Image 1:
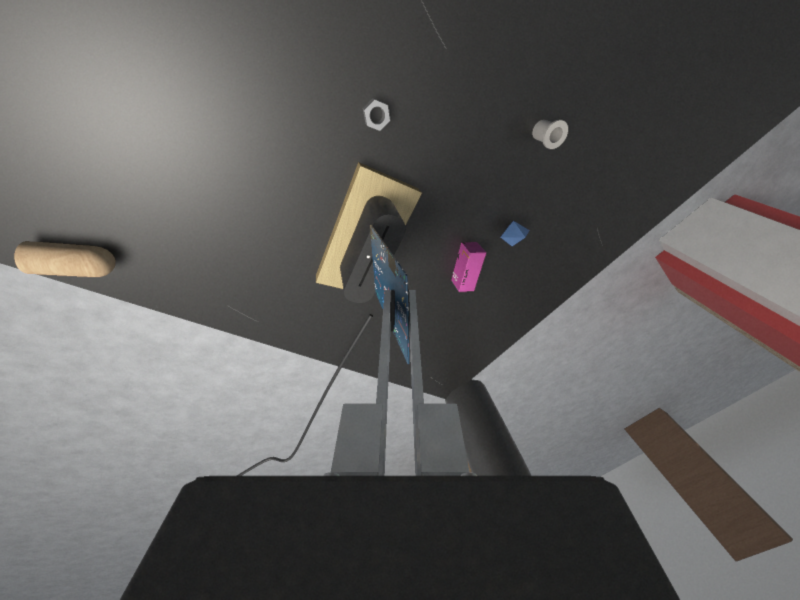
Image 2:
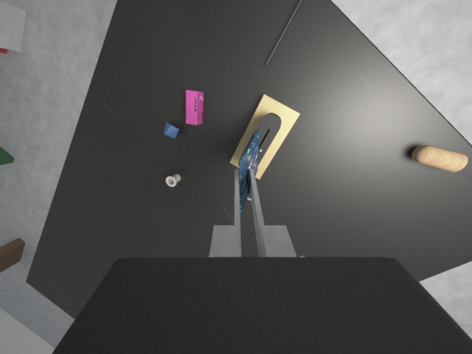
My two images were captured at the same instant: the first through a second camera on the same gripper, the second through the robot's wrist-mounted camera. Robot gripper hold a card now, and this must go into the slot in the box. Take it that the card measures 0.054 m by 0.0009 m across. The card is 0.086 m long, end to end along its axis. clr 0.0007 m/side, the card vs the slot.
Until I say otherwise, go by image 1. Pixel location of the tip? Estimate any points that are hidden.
[373, 260]

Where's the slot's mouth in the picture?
[373, 258]

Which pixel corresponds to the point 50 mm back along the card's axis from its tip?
[390, 291]

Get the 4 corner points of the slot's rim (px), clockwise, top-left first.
[386, 225], [389, 226], [360, 286], [358, 286]

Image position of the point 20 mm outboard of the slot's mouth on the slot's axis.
[377, 272]

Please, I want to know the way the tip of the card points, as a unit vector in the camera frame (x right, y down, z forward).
[-0.27, -0.48, 0.84]

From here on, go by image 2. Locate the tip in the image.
[258, 150]

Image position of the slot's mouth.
[258, 149]

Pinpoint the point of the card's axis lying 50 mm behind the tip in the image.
[249, 170]

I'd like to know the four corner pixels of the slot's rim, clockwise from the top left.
[268, 128], [270, 129], [248, 167], [247, 166]

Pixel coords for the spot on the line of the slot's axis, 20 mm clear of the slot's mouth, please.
[256, 152]

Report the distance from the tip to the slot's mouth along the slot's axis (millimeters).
6 mm

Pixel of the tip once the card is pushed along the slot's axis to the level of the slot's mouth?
[258, 149]

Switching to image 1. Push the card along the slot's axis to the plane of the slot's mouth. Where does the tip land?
[372, 256]

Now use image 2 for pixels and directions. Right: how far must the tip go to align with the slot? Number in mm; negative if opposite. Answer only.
-1

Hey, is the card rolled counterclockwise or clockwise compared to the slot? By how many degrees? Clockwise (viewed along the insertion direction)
counterclockwise, 26°

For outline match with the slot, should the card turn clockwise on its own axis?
yes

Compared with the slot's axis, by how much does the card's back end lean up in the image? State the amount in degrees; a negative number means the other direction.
-10

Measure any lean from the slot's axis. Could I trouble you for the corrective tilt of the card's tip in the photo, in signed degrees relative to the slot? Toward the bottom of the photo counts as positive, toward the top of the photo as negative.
+10°

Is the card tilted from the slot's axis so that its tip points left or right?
right

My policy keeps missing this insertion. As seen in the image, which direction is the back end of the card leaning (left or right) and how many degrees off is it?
Left, 2 degrees
